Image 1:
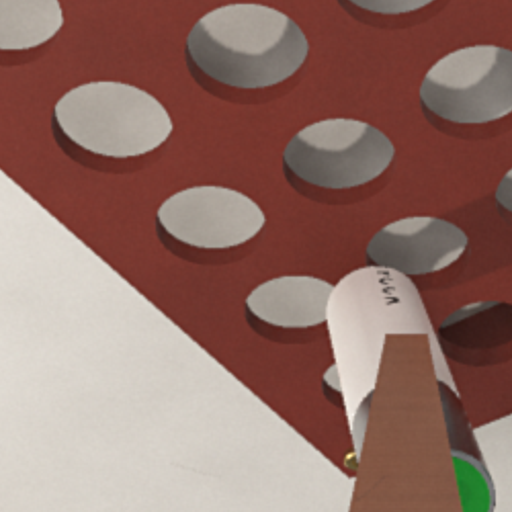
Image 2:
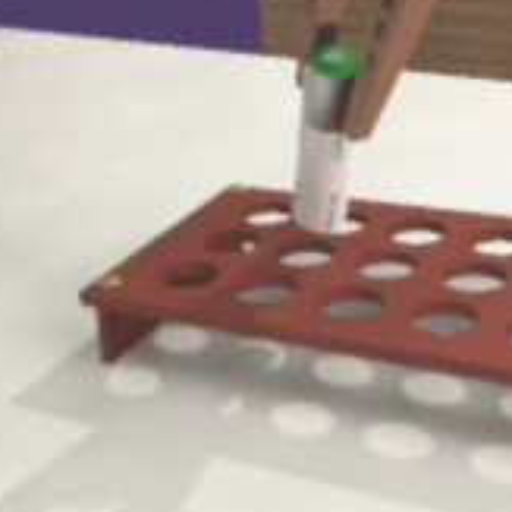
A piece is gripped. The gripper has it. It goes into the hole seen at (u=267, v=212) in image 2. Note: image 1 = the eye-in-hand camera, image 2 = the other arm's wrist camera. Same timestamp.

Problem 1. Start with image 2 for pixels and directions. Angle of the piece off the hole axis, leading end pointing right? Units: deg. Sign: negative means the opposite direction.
-7.1
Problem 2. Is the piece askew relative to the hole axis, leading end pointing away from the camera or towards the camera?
Away
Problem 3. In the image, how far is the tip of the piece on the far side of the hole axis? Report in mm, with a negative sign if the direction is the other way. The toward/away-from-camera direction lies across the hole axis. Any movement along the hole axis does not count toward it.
-23.7
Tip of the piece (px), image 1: [373, 309]
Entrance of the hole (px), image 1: [369, 384]
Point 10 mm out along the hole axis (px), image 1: [372, 433]
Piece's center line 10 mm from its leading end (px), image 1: [382, 339]
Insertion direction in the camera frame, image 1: [-0.06, -0.66, 0.75]
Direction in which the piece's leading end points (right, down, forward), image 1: [-0.14, -0.32, 0.94]
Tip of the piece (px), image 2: [318, 214]
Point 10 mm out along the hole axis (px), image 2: [264, 178]
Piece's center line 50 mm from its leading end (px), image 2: [334, 60]
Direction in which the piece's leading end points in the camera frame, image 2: [-0.01, 0.85, 0.52]
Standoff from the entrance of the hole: 7.6 mm
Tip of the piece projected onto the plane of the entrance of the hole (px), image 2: [320, 241]
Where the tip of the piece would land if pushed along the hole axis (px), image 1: [371, 272]
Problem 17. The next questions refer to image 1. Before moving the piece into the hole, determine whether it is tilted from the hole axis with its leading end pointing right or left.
Left
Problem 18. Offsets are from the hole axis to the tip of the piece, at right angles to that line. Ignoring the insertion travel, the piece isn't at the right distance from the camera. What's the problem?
It's too close to the camera.
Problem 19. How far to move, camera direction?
27.5 mm away from the camera.
